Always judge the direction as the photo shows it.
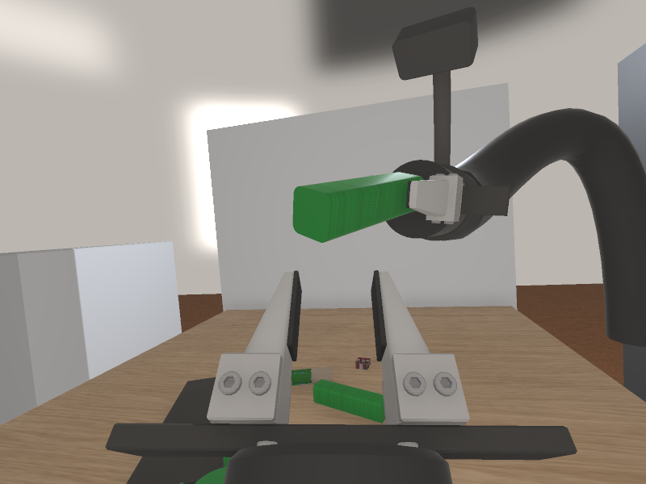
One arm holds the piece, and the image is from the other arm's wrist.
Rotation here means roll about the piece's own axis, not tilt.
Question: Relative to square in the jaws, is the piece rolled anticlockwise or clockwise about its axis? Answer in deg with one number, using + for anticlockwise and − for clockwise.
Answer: -10
